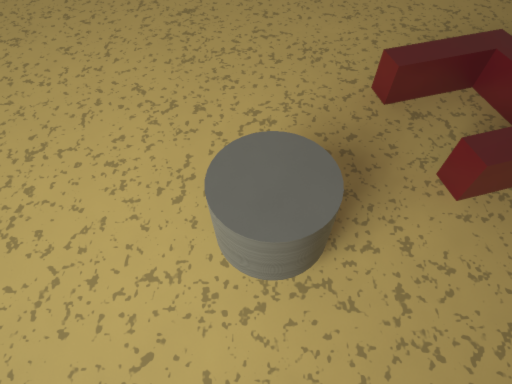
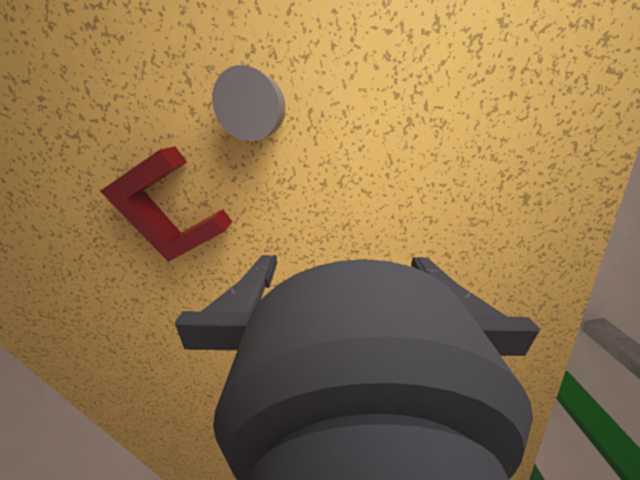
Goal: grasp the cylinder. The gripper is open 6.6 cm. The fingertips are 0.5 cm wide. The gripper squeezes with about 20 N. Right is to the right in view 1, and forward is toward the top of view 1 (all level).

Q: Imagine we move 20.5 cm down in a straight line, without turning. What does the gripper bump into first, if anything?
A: Nothing
